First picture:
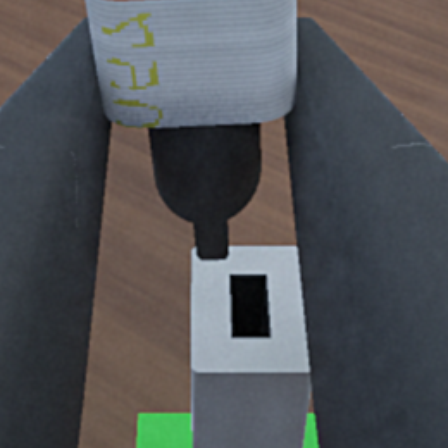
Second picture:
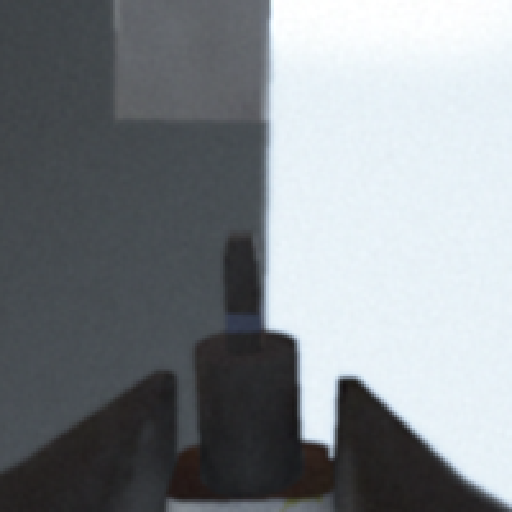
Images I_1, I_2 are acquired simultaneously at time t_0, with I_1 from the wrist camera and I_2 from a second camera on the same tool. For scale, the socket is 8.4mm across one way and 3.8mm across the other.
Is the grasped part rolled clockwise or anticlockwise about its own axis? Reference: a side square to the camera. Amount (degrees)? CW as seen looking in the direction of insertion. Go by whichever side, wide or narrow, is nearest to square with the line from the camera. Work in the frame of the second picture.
Anticlockwise, 3°
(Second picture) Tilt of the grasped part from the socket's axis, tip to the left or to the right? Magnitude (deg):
Left, 4°
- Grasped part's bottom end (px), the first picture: [213, 239]
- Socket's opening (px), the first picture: [249, 305]
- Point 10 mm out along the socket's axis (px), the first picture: [252, 245]
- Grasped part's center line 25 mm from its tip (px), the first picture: [198, 47]
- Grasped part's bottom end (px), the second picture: [241, 235]
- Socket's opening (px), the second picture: [199, 119]
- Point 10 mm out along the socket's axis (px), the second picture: [198, 225]
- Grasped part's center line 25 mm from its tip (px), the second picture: [253, 480]
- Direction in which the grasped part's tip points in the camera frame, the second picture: [-0.04, -0.98, -0.21]
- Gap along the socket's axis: 10.8 mm
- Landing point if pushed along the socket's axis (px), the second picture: [242, 120]
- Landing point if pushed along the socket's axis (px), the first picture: [212, 305]
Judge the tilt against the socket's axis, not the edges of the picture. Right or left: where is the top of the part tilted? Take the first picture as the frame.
left
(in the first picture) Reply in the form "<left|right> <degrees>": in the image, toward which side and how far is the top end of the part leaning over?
left 4
